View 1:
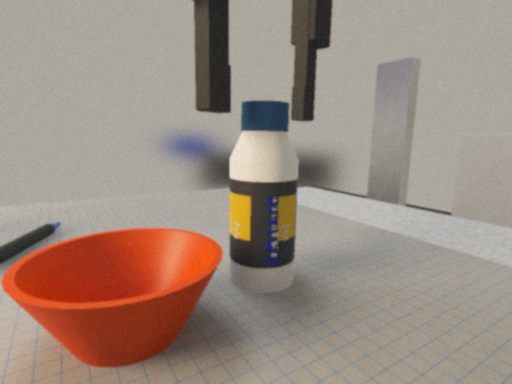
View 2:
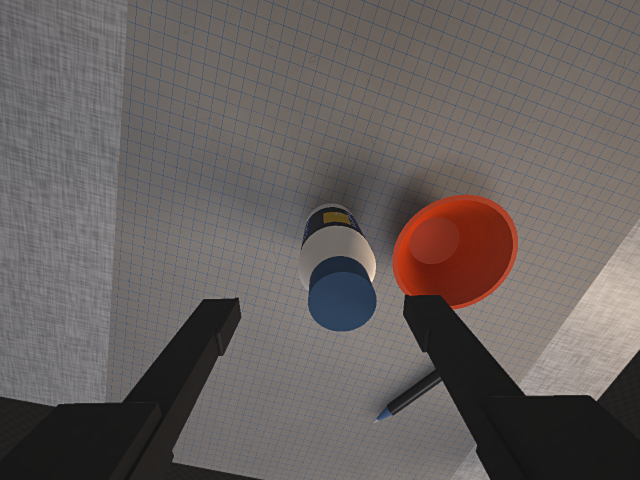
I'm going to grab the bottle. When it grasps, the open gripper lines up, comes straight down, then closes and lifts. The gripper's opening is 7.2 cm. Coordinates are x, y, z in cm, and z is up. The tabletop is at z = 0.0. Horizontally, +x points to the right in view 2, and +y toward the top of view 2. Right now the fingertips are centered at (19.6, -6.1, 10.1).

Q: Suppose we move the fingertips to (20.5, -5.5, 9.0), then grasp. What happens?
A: It's held firmly, and lifts cleanly.

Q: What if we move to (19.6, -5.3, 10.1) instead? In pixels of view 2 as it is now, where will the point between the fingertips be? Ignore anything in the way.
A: (322, 289)

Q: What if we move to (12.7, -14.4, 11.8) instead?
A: (179, 474)

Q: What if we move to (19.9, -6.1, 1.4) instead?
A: (324, 241)

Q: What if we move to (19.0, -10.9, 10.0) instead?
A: (309, 386)
